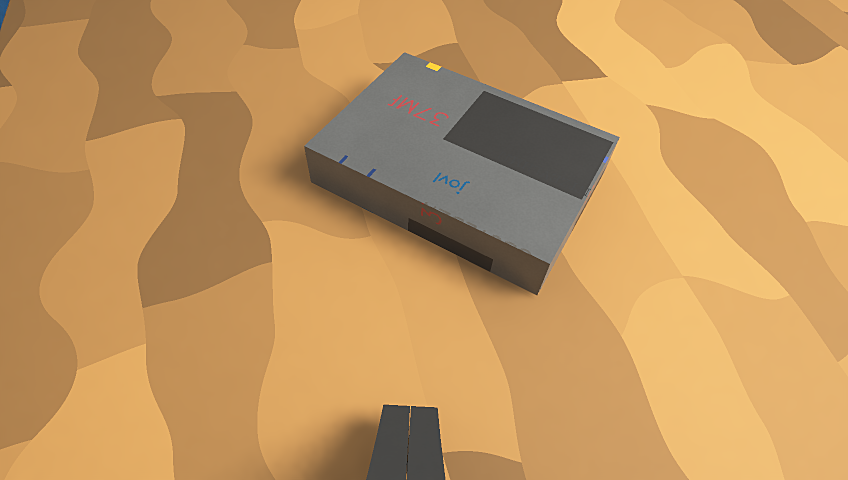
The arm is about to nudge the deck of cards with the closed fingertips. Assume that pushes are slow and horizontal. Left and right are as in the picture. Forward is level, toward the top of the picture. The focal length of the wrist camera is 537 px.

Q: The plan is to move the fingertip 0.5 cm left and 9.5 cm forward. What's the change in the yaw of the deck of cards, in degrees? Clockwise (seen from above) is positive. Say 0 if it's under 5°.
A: 25

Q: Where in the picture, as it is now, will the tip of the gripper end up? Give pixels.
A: (400, 165)

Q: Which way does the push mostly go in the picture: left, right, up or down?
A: up

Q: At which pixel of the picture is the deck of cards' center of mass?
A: (463, 159)
